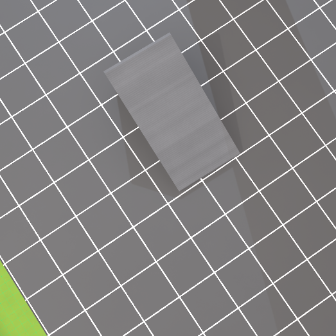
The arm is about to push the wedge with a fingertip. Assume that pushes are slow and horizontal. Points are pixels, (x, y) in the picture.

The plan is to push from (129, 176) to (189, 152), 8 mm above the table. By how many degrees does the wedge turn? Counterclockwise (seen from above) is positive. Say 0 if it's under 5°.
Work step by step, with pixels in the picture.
In the picture, it goes mostly right.
The center of mass is at (166, 101).
The push's line passes below the center of mass.
Pushing right, below the center of mass, turns it counterclockwise.
Answer: 25
